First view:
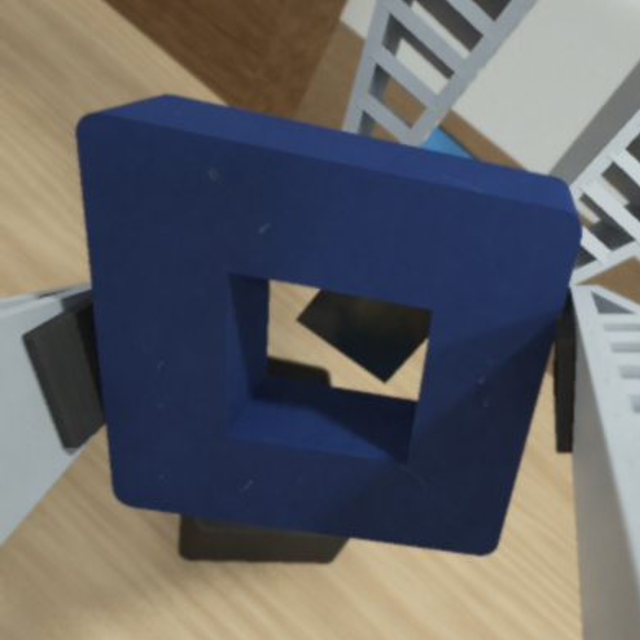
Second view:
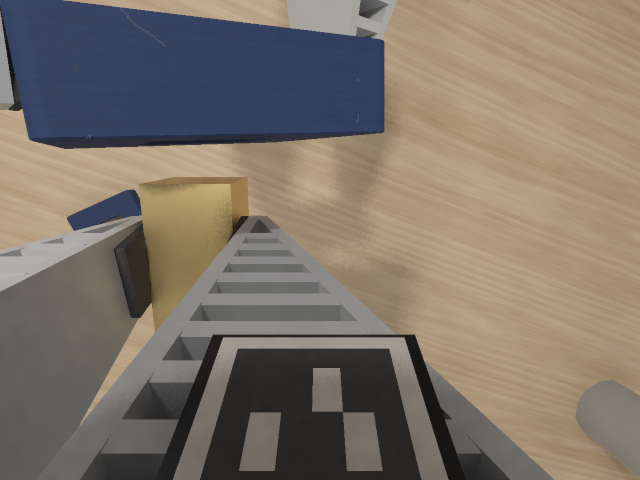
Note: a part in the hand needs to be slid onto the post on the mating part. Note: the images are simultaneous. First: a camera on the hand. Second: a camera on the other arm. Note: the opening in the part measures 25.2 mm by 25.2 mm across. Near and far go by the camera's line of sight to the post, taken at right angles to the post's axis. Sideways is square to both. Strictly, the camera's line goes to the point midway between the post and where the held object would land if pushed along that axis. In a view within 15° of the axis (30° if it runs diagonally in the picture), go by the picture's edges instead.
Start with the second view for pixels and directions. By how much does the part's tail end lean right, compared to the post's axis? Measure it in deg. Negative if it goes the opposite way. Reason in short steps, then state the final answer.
Leading end at [205, 141]
10 mm back along its center line: [200, 94]
If it were straight, that would be at [202, 94]
The difference has a component of 1.8 px left
At about 4.82 px/mm, that's 1.8 / 4.82 = 0.4 mm
Its tail end leans asin(0.4 / 10) = 2° that way, so its leading end points right
So: -2
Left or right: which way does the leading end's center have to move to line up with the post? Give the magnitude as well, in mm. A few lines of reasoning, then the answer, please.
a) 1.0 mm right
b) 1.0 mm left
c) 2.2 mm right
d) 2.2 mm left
Leading end at [205, 141], post at [198, 180]
Gap along the axis ≈ 8.6 mm
Pushed straight on, it lands at [208, 180]
Its miss has a component of 10.0 px right
Scale that way ≈ 4.53 px/mm
Offset = 10.0 / 4.53 = 2.2 mm
So: d
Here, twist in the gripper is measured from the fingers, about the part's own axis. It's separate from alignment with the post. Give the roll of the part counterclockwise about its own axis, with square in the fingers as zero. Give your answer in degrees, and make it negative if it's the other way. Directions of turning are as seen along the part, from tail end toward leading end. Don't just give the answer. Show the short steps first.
Across its leading end, its midline runs from [51, 146] to [318, 138]
Square in the fingers, that would run from [51, 145] to [305, 139]
So it's rolled about 12° clockwise
So: -12
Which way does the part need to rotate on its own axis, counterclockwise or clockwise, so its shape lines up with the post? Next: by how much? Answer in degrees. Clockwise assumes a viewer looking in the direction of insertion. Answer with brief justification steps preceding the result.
Across its leading end, its midline runs from [51, 146] to [318, 138]
Matched to the post, that would run from [77, 147] to [334, 136]
So it's rolled about 29° counterclockwise
So: clockwise, 29°
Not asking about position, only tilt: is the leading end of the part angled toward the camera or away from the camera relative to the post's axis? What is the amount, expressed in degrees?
toward, 1°
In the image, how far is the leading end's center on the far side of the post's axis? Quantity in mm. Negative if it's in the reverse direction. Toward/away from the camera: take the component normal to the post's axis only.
-2.4
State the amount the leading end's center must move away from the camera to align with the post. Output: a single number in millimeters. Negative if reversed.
2.4
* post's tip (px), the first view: [373, 316]
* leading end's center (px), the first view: [351, 321]
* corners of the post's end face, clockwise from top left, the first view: [359, 240], [451, 312], [385, 384], [294, 320]
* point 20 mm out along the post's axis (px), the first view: [341, 374]
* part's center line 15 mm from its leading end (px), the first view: [327, 371]
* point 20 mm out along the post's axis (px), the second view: [191, 88]
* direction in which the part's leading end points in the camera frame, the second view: [0.04, 0.97, 0.23]
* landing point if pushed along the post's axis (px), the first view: [365, 299]
